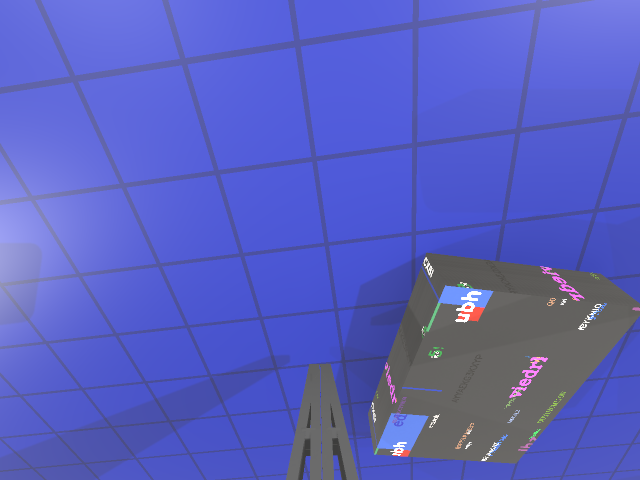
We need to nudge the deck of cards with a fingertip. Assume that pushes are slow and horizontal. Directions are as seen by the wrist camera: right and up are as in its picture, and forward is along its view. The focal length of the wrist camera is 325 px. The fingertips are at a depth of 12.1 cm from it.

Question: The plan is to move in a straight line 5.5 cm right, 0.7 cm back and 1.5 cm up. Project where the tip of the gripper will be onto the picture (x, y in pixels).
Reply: (477, 333)

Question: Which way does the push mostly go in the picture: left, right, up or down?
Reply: right

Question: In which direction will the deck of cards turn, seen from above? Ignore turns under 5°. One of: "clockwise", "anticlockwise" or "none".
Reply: clockwise
